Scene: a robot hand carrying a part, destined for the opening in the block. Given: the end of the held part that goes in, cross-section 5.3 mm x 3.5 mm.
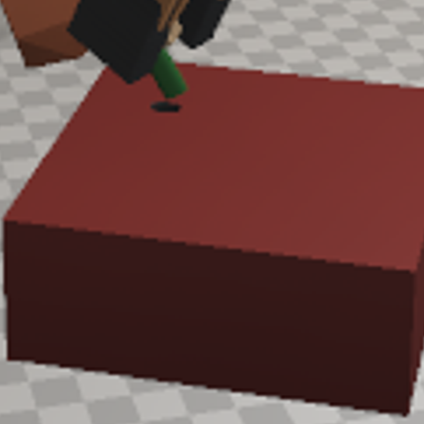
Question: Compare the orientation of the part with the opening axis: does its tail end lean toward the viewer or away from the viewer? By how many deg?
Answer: Hard to tell from this view: probably between 14.0 deg toward and 21.0 deg away. A closer look or another angle would help.
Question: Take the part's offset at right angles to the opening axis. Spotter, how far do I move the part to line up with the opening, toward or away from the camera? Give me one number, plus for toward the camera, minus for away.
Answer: +3 mm
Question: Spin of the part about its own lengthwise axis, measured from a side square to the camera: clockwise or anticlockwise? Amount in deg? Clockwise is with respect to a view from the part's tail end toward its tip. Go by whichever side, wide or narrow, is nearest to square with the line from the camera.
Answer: Unclear from this view: probably between 47.0 deg clockwise and 15.0 deg anticlockwise. A closer look or another angle would help.
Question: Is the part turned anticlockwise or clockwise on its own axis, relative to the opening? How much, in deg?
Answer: Unclear from this view: probably between 36.0 deg clockwise and 26.0 deg anticlockwise. A closer look or another angle would help.
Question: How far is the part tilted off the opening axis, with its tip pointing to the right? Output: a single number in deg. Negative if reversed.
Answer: +28.2
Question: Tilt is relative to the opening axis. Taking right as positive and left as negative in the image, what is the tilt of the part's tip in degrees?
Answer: 28.2°
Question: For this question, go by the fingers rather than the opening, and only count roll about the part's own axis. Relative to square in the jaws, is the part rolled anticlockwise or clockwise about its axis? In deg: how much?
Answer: Can't tell exactly from this view: probably between 0.0 deg and 62.0 deg anticlockwise. A closer look or another angle would help.
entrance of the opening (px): (165, 107)
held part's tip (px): (176, 93)
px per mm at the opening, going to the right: 5.0
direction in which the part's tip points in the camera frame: [0.47, 0.86, 0.19]
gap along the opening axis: 1 mm
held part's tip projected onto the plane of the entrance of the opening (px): (176, 100)
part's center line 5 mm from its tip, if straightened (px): (176, 71)
